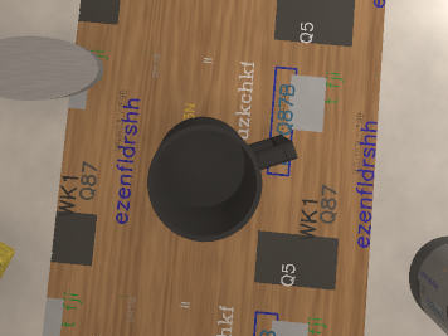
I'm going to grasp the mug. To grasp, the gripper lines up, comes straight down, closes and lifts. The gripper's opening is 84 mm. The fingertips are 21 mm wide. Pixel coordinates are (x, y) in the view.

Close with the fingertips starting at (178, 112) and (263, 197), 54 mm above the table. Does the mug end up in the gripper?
Yes.
